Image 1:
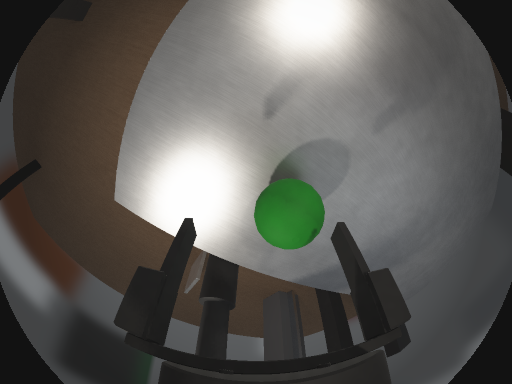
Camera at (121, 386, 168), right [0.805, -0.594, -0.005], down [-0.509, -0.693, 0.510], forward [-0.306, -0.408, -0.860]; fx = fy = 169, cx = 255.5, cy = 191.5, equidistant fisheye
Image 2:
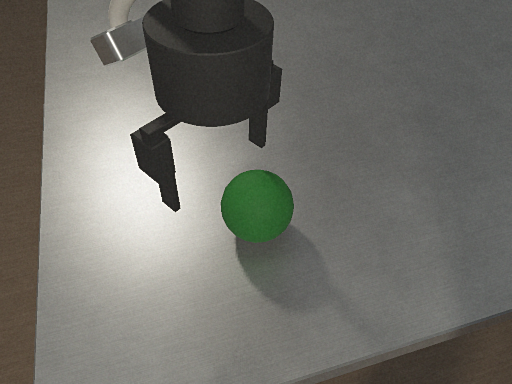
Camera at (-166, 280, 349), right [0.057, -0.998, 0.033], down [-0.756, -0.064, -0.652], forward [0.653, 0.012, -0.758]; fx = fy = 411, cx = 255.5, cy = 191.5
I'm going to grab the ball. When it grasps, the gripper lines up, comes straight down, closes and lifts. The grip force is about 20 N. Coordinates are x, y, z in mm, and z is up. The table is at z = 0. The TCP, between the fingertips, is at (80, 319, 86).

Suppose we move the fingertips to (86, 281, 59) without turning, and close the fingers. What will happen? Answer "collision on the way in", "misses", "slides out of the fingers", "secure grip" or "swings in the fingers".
slides out of the fingers

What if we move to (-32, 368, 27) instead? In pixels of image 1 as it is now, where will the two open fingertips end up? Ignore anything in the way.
(130, 204) and (198, 210)

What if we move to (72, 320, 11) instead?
(211, 181) and (302, 184)
